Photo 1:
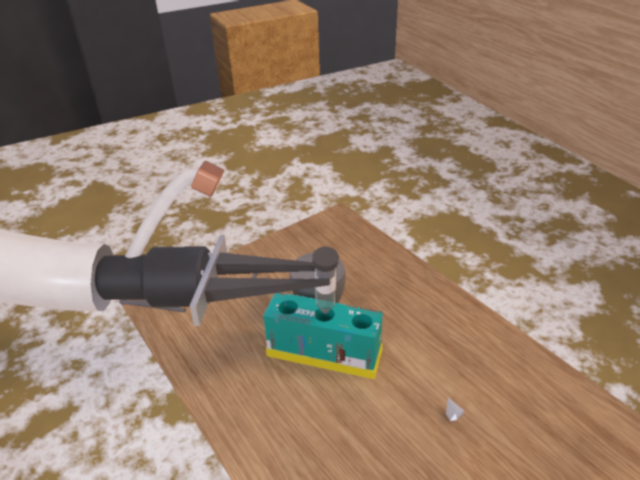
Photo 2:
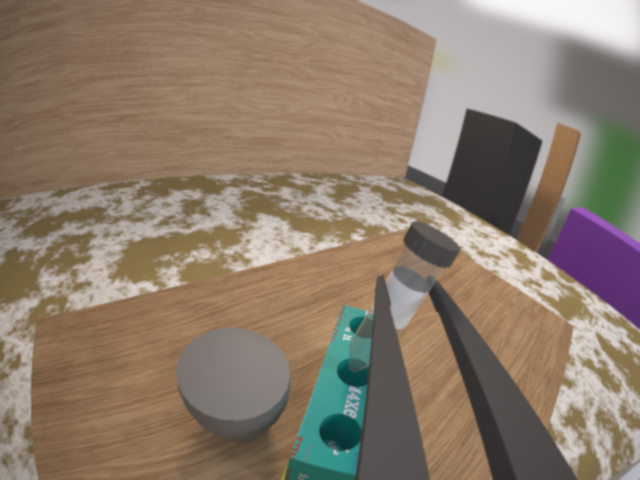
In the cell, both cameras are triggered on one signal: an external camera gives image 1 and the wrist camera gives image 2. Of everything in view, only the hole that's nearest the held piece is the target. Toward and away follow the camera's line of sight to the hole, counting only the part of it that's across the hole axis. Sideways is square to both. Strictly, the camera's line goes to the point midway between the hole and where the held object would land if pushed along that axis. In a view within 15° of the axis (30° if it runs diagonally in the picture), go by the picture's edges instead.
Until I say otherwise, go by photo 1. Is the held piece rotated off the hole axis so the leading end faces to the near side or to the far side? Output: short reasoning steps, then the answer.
If it were straight, the held piece would be seen about 45° from end-on
It's seen about 34° from end-on
Its rear end leans 45 - 34 = 11° to the near side, so its leading end points to the far side
Answer: far side

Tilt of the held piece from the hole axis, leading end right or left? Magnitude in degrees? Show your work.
Leading end at (325, 311)
50 mm back along its center line: (325, 284)
If it were straight, that would be at (324, 277)
The difference has a component of 1.0 px right
At about 0.96 px/mm, that's 1.0 / 0.96 = 1.0 mm
Its rear end leans asin(1.0 / 50) = 1° that way, so its leading end points left
Answer: 1 degree left

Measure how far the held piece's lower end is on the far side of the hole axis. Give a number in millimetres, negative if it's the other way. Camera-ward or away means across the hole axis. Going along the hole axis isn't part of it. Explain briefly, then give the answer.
Photo 1: leading end at (325, 311), hole at (324, 314)
Photo 2: leading end at (353, 368), hole at (354, 372)
Let g be the gap along the axis, d the offset away from photo 1's camera, and s the offset to the right in photo 1
s ≈ 1.0 mm
In photo 1 it looks 2.8 mm out along the axis: 0.7 g + 0.71 d = 2.8
In photo 2 it looks 1.7 mm out along the axis: 0.62 g - 0.34 d + 0.71 s = 1.7
Solving: g = 2.4 mm, d = 1.5 mm
Answer: +1.5
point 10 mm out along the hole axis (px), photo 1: (324, 307)
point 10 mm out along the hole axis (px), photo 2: (358, 362)
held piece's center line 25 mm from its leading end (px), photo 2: (371, 342)
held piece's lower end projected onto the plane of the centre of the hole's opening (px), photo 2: (352, 370)
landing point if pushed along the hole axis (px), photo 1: (325, 313)
